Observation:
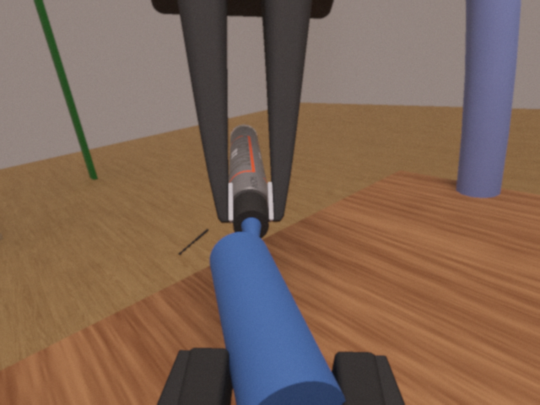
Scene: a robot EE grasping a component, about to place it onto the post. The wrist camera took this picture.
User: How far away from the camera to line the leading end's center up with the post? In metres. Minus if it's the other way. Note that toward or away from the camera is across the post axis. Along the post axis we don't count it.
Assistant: 0.0018
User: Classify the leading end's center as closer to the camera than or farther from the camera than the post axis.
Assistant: Closer
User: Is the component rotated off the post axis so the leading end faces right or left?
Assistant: Left
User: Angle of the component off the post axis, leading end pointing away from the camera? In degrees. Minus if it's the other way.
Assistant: 4
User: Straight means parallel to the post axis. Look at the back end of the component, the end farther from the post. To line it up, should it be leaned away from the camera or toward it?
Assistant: Away
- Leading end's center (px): (239, 258)
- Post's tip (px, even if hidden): (252, 241)
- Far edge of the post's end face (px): (252, 246)
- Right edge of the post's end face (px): (258, 240)
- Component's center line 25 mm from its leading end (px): (257, 309)
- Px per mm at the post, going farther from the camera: 2.5
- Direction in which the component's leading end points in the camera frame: [-0.25, -0.36, 0.90]
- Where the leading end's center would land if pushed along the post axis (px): (238, 237)
